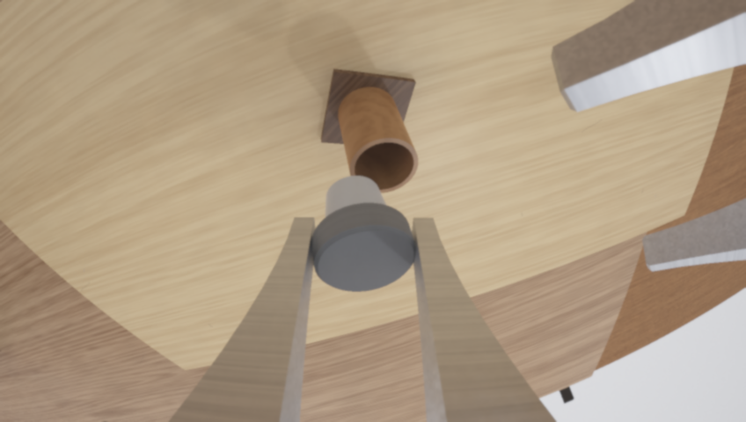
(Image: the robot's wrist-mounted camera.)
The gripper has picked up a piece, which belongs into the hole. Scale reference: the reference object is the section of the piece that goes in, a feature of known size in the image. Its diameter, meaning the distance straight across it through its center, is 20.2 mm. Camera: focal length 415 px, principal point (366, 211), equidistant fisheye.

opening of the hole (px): (384, 167)
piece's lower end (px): (352, 196)
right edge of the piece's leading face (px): (379, 189)
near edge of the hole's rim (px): (379, 143)
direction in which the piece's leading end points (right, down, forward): [-0.16, -0.70, 0.70]
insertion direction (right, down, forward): [-0.16, -0.70, 0.70]
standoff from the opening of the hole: 14.3 mm
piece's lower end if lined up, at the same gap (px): (393, 194)
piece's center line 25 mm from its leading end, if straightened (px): (365, 258)
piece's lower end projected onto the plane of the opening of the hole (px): (346, 168)
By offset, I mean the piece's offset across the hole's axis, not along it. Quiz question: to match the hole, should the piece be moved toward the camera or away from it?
Away from it
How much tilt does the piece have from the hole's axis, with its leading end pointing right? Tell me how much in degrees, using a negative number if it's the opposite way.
0
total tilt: 0 degrees
